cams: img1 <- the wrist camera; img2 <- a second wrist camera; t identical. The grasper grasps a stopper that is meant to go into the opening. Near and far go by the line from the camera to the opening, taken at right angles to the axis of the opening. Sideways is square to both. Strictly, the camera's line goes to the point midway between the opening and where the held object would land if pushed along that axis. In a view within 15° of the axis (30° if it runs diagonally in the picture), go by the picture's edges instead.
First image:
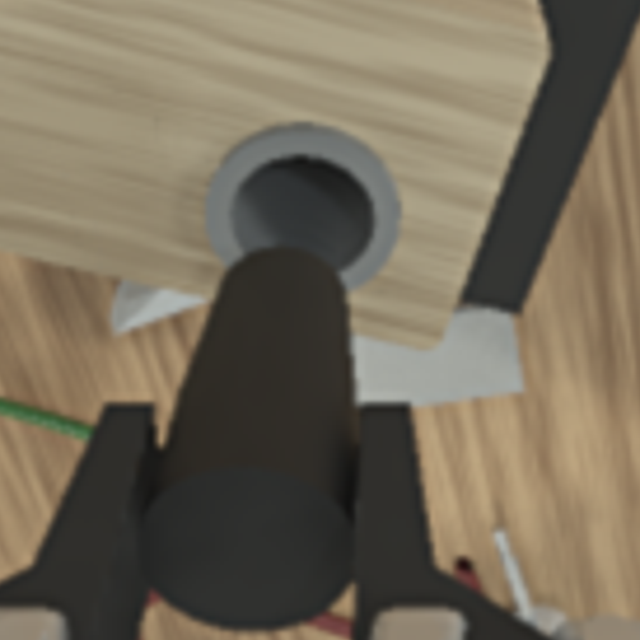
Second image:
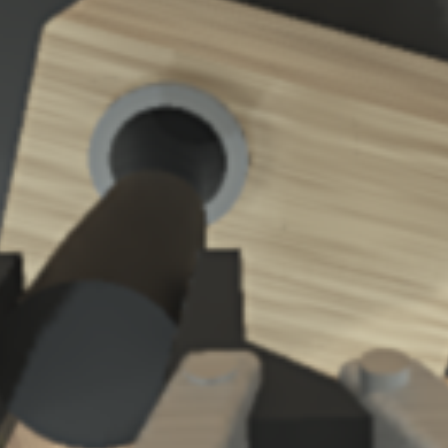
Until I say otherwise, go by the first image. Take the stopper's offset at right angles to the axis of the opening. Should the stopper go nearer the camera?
No
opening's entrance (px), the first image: x=302, y=219
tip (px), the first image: x=282, y=302
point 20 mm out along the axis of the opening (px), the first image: x=292, y=300
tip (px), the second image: x=153, y=221
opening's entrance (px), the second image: x=168, y=162
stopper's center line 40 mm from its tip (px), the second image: x=94, y=359
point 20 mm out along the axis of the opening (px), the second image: x=149, y=204
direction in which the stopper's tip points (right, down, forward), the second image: [-0.07, -0.30, 0.95]
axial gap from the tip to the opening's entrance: 0.0227 m
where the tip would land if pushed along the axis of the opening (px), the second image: x=174, y=170
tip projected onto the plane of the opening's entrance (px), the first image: x=295, y=209
